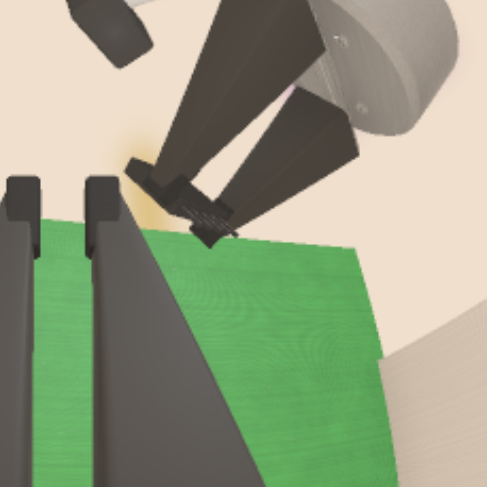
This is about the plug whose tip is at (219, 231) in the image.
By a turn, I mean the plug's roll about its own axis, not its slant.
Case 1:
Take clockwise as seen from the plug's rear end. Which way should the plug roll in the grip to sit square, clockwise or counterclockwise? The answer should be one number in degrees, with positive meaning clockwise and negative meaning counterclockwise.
-18
